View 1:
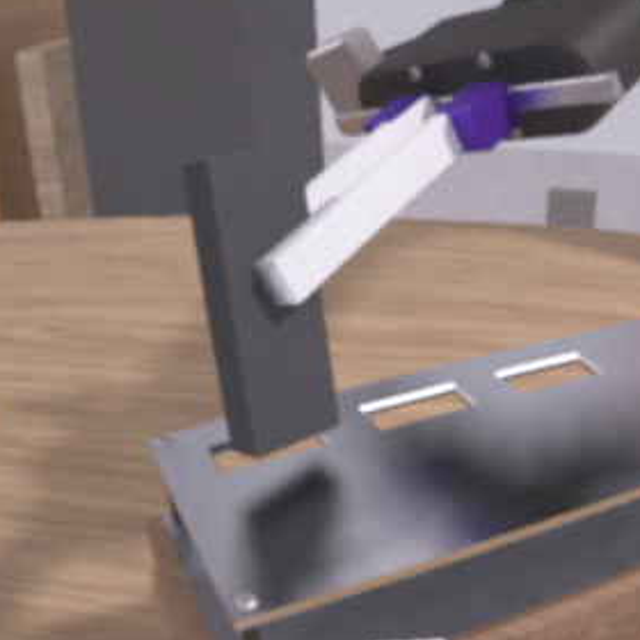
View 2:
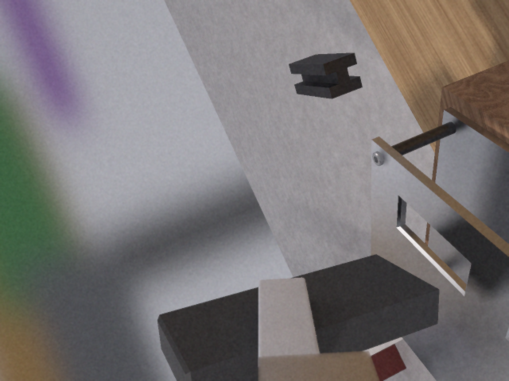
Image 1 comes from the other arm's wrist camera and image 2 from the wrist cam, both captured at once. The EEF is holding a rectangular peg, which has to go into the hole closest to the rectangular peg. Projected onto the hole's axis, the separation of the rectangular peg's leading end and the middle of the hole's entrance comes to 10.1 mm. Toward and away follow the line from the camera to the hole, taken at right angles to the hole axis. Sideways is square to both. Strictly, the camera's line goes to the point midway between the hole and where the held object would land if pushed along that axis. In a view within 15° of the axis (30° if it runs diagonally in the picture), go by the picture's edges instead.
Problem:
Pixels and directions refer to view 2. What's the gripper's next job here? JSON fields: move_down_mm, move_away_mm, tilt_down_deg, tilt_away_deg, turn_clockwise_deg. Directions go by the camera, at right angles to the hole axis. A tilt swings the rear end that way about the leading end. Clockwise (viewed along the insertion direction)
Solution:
{"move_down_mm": -10.1, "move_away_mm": -12.5, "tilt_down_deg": 7, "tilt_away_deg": 13, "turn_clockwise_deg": 21}
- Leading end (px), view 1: (287, 440)
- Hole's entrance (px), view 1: (268, 445)
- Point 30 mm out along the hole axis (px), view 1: (259, 366)
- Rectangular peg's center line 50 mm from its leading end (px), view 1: (262, 285)
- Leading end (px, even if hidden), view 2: (407, 285)
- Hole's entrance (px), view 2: (429, 243)
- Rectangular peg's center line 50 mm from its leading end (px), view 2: (290, 323)
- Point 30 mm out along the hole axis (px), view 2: (358, 277)
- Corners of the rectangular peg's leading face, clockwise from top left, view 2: (380, 257), (439, 290), (438, 318), (380, 282)
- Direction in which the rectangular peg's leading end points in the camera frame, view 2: [0.91, -0.18, 0.38]
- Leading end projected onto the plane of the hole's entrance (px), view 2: (429, 274)
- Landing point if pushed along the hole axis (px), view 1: (290, 467)
